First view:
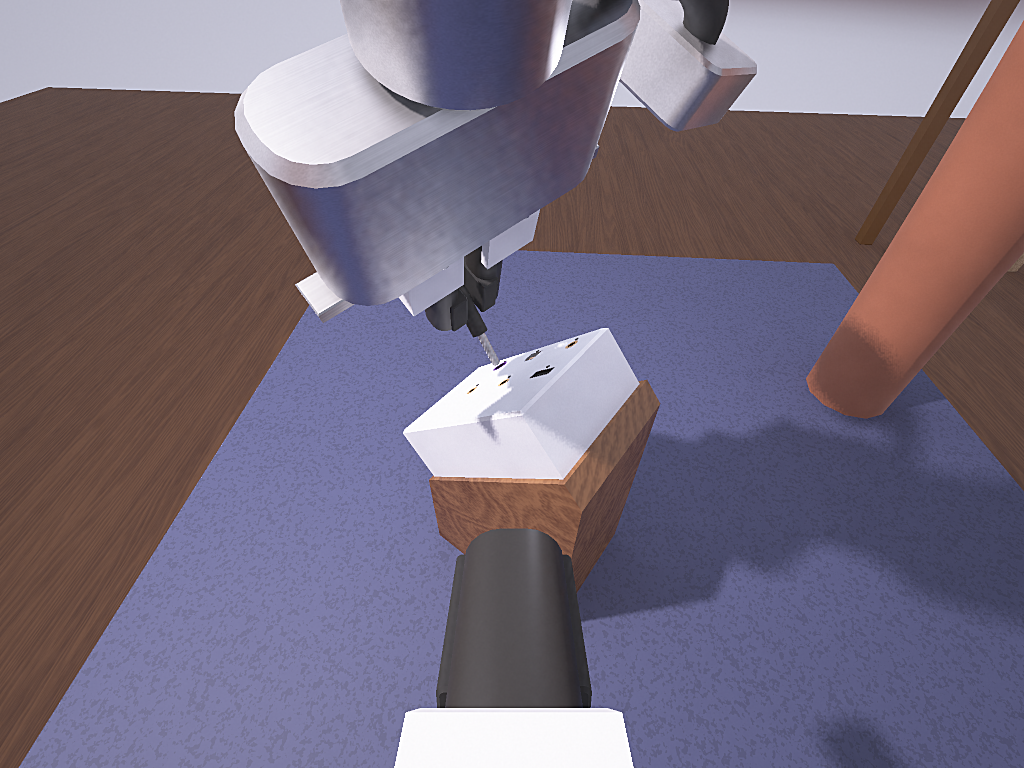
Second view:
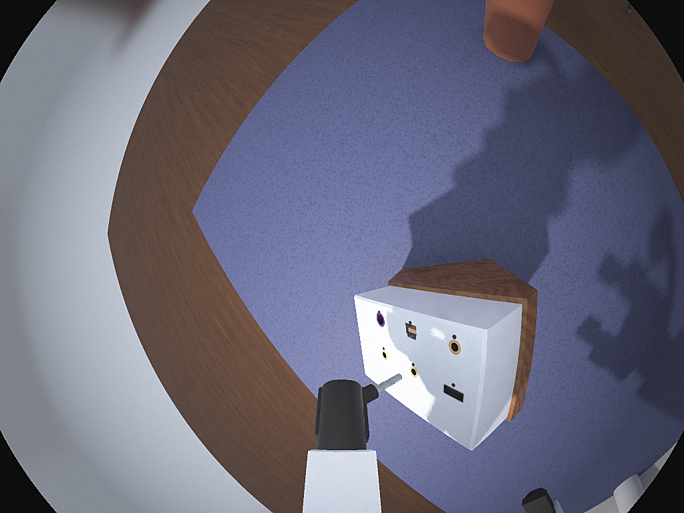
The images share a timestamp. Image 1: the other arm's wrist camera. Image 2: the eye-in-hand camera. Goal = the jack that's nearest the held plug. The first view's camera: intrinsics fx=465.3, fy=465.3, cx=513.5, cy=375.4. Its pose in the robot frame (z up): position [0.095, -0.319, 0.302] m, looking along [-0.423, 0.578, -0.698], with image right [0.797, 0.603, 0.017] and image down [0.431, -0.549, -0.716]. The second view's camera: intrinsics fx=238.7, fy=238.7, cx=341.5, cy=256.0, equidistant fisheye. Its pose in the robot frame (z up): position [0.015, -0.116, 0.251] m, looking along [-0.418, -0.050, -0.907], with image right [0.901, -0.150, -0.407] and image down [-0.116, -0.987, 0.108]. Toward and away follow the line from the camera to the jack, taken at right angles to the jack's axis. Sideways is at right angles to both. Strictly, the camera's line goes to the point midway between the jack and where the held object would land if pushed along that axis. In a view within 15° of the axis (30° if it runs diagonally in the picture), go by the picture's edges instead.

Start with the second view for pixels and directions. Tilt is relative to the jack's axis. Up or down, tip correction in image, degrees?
Down 4.3°
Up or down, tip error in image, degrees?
Up 4.3°
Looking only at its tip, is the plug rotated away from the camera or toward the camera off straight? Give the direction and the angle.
Away from the camera, 5.8°
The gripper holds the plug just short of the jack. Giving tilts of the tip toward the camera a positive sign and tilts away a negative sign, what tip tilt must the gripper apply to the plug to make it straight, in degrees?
+5.8°
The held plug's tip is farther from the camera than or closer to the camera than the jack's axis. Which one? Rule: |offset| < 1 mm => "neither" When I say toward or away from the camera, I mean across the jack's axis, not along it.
closer
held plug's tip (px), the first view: (496,364)
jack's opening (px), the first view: (503,382)
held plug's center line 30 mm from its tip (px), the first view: (468,311)
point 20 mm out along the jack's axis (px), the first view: (482,349)
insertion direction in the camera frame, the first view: [0.52, 0.82, 0.24]
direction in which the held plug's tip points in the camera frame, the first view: [0.44, 0.84, 0.33]
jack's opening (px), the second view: (413,371)
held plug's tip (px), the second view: (400,376)
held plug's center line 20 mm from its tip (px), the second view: (370,392)
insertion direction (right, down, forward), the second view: [0.91, -0.16, 0.39]
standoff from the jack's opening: 0.95 cm
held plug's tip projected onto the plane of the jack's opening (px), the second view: (414,369)
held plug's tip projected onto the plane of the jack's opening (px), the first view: (506,380)
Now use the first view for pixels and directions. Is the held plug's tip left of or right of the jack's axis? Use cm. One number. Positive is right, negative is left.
0.21
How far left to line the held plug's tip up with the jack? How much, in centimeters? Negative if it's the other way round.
0.21
